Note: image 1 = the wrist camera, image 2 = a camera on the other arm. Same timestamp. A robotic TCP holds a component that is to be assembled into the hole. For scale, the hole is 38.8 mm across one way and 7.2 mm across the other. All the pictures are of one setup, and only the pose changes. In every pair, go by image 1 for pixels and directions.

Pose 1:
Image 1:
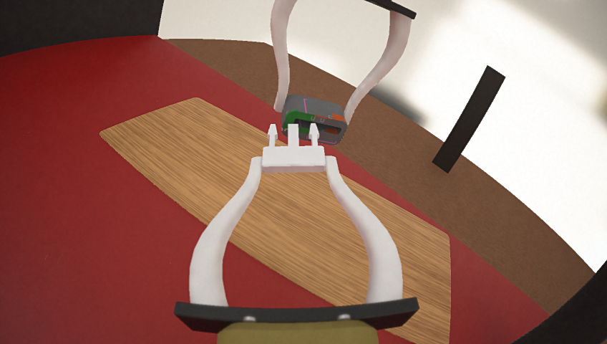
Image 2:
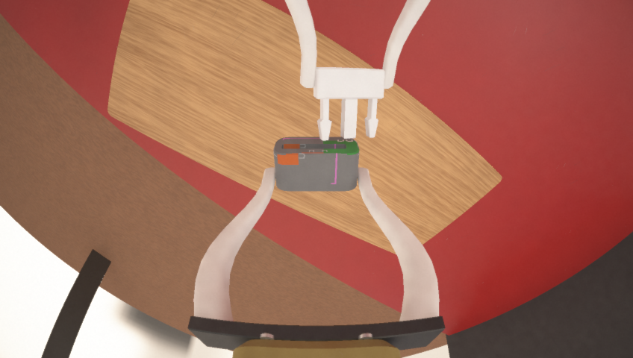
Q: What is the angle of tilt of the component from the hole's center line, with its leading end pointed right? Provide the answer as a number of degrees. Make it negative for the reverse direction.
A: 3

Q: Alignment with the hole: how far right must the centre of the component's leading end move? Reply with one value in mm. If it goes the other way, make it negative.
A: 19

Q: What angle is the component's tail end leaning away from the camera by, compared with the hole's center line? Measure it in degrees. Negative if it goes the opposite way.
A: 6

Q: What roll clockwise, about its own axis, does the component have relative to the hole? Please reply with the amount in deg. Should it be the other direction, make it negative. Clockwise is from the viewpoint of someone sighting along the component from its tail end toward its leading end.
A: -16

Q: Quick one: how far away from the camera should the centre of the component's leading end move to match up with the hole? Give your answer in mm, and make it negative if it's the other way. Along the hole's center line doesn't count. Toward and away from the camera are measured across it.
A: 8

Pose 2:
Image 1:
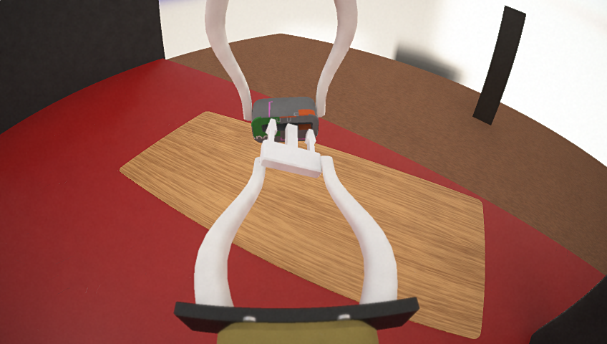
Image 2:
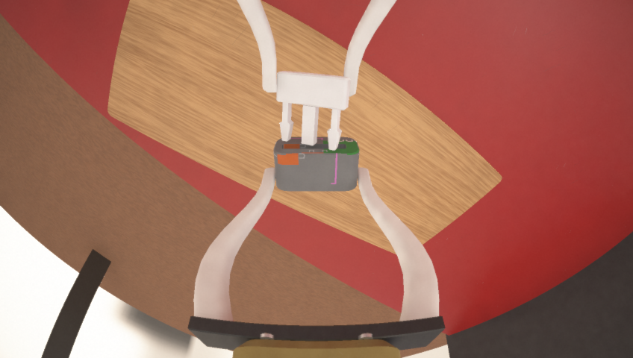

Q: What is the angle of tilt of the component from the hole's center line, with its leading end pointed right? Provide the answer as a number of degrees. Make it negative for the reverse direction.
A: 3

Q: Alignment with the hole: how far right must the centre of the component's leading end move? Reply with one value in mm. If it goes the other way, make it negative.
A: -3

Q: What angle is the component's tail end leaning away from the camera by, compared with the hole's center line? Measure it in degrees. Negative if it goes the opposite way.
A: 2

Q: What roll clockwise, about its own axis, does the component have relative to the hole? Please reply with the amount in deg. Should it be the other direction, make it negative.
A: 21

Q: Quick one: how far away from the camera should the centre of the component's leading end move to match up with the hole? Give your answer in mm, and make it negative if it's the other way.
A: 2

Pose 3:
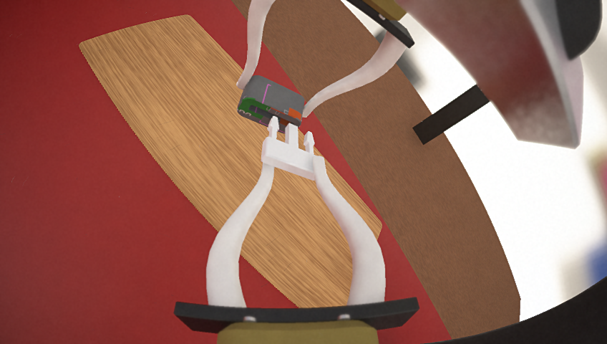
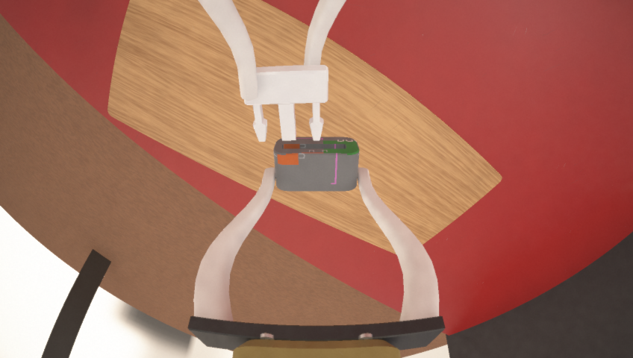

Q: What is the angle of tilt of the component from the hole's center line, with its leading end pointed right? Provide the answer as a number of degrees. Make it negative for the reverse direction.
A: -6

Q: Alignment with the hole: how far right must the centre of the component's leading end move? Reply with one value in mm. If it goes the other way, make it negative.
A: -16

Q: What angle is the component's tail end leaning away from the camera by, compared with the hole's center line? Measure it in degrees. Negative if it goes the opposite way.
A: -14

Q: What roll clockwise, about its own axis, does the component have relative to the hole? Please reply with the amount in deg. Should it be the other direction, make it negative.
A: 0

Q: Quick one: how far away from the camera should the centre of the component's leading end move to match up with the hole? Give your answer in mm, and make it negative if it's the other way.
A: 5

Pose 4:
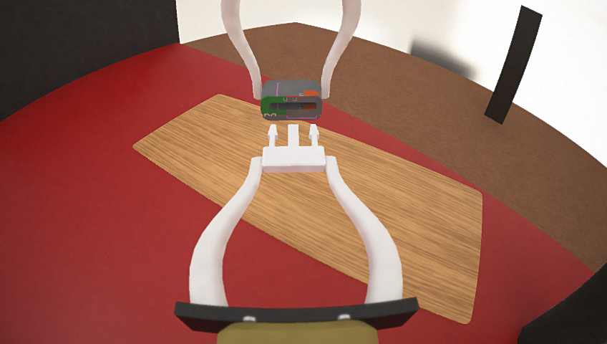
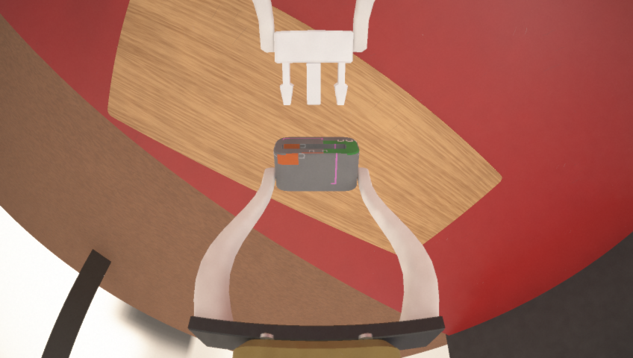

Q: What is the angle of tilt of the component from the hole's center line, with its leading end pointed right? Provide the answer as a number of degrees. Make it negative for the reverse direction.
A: 0

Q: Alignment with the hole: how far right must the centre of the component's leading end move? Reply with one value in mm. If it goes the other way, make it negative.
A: 0

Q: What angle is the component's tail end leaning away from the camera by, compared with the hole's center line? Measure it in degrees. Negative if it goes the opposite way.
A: 0

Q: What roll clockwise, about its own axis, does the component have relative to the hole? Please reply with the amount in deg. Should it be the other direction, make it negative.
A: 0

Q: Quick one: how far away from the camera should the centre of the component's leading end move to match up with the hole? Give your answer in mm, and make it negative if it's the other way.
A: 0
